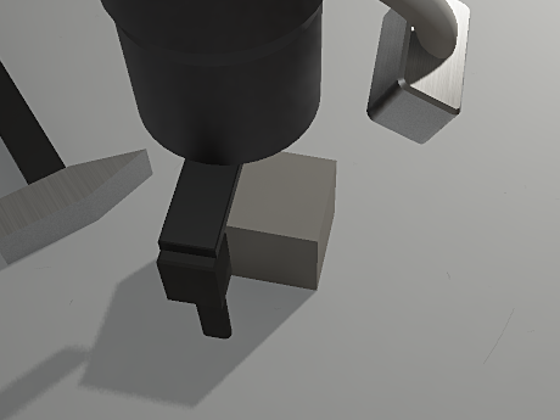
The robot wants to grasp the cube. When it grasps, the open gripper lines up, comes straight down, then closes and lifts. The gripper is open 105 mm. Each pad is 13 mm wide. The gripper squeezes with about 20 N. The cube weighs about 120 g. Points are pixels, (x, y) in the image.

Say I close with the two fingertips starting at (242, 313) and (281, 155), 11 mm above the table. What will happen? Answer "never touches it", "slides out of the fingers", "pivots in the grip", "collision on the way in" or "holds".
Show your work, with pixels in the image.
Way in: clear.
The fingers overlap it by 40 mm from their tips.
Width at the pads: 50 mm
Once gripped, the pads press on it head-on.
Weight: about 120 g
Center of mass: (280, 218), 10 mm horizontally from the middle of where it's gripped
The pads can hold that.
Answer: holds
